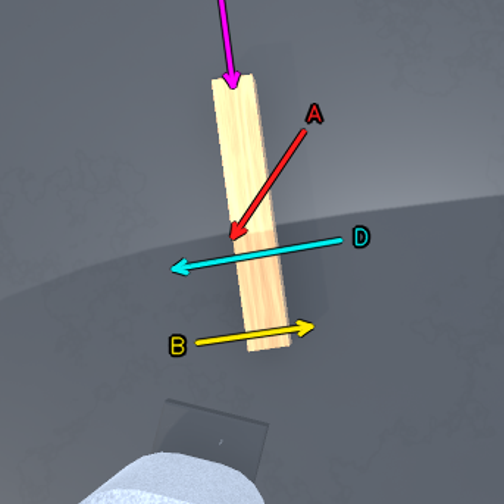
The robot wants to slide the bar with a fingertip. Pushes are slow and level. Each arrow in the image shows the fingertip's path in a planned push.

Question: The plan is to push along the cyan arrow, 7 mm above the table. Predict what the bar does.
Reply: It slides, and turns clockwise by about 45° (seen from above).
